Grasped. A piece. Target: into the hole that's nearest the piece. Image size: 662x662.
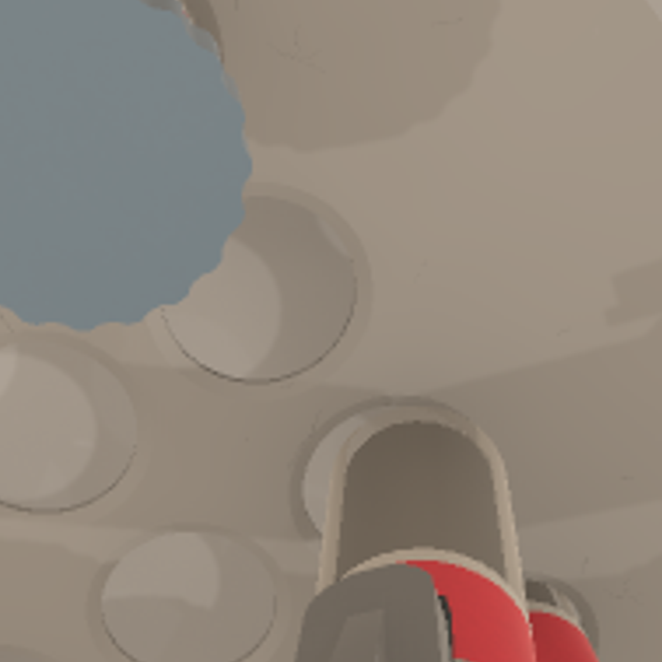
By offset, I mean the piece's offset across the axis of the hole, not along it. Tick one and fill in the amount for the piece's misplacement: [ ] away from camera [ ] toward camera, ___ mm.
Toward camera, 1 mm
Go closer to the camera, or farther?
Farther.
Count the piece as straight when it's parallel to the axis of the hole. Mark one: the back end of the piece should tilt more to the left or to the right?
right
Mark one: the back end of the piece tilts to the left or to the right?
left
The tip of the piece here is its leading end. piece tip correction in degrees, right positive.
-8.1
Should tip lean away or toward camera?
toward
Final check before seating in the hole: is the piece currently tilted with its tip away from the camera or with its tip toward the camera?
It is tilted with its tip 5.5° away from the camera.
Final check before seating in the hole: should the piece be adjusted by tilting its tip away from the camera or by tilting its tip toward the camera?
It should be adjusted by tilting its tip 5.5° toward the camera.
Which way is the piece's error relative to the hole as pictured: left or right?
Right
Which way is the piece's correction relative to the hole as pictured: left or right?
Left
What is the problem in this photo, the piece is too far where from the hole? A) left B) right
B
